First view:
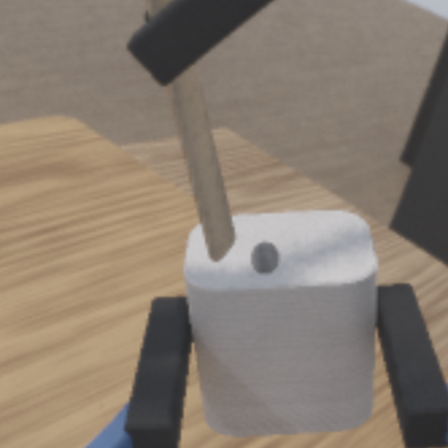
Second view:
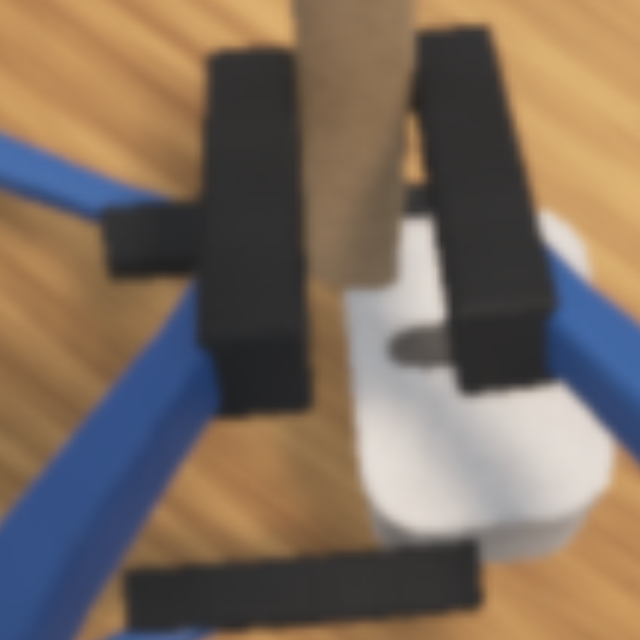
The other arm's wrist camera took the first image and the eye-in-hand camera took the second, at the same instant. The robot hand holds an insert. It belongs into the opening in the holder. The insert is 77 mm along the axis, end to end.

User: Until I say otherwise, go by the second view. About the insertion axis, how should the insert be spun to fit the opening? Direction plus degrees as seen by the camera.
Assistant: CCW 14°
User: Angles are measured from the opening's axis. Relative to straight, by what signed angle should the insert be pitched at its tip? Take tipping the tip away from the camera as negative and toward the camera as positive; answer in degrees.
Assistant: -8°
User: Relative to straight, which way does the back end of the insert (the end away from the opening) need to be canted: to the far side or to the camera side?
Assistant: Camera side
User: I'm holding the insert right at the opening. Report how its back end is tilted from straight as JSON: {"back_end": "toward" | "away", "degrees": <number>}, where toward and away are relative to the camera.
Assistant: {"back_end": "away", "degrees": 8}
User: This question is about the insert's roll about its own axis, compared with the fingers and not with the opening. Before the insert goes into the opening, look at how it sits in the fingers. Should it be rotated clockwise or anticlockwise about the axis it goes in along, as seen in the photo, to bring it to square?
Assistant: It should be rotated anticlockwise.
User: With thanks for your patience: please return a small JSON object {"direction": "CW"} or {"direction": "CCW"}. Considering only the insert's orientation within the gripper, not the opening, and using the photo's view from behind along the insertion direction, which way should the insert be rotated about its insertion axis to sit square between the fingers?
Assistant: {"direction": "CCW"}
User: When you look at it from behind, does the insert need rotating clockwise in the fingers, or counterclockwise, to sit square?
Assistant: counterclockwise
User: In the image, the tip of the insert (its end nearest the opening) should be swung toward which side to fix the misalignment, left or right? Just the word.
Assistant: right
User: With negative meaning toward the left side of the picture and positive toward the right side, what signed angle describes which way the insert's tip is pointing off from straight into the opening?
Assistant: -3°
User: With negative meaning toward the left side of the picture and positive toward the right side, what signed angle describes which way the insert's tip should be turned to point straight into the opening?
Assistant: +3°
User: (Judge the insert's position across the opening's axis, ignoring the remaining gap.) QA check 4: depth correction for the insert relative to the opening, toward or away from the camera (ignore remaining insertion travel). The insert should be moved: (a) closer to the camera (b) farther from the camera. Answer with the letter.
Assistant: a
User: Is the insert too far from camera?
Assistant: Yes
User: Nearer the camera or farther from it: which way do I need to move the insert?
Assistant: Nearer the camera.
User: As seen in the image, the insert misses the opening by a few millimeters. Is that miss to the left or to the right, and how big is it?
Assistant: To the left, 10 mm
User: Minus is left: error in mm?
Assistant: -10 mm
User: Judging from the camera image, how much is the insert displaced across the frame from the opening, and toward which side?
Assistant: 10 mm toward the left
